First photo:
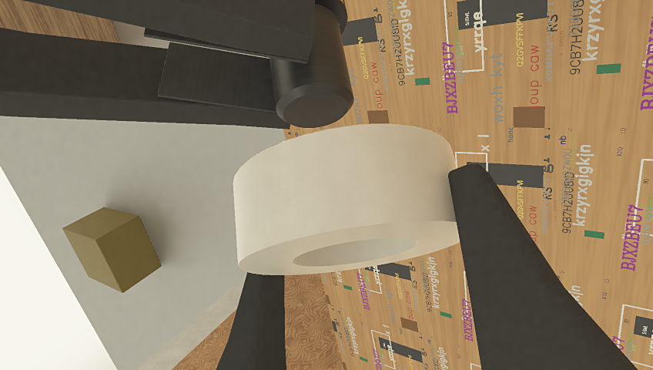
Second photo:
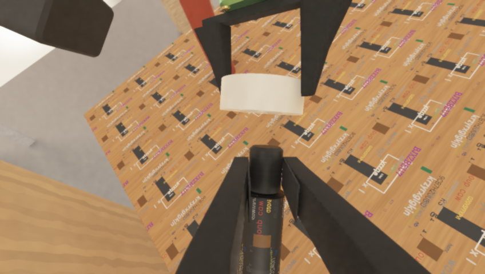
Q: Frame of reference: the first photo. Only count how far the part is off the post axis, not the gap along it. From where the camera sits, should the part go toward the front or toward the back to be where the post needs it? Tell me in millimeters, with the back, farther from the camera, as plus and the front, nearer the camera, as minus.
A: +4.2 mm
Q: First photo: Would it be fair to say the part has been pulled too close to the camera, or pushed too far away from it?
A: pulled
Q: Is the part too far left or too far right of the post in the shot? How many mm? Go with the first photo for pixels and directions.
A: Right, 4.2 mm
